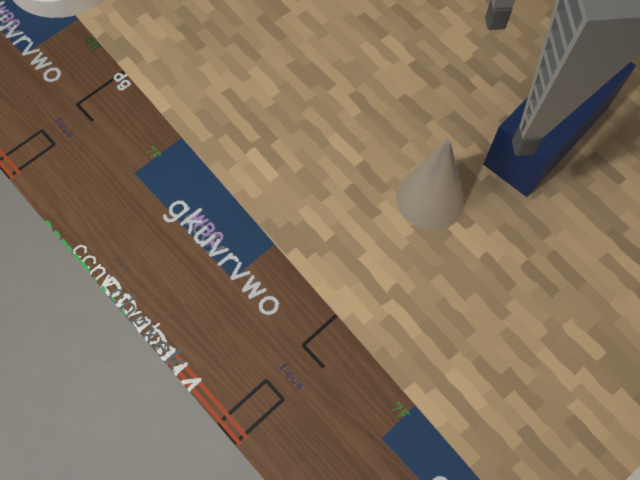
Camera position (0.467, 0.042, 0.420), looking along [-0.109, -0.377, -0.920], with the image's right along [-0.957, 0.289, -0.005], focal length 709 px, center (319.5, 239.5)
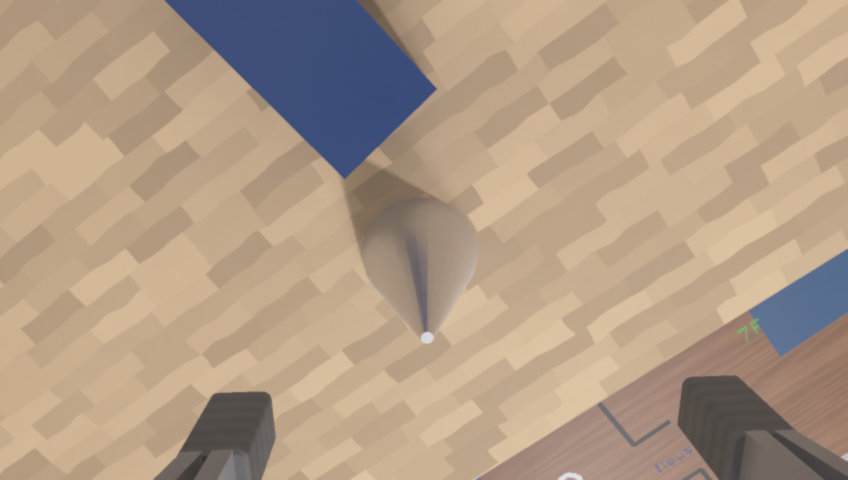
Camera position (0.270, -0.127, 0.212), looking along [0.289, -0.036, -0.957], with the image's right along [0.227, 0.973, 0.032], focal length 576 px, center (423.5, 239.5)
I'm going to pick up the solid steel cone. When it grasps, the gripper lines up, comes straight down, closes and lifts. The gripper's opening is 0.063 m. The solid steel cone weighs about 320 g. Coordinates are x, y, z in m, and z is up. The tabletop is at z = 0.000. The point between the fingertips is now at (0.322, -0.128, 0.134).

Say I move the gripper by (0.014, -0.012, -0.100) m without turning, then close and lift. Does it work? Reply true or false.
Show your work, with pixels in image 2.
Open fingertips: (319, 282) and (510, 276)
Their height above the table: 0.034 m
Way in: clear.
The fingers overlap it by 0.038 m from their tips.
Width at the pads: 0.023 m
Once gripped, the pads press on it about 15° from head-on.
Weight: about 320 g
Center of mass: (421, 271), 0.003 m horizontally from the middle of where it's gripped
The pads can hold that.
Answer: true
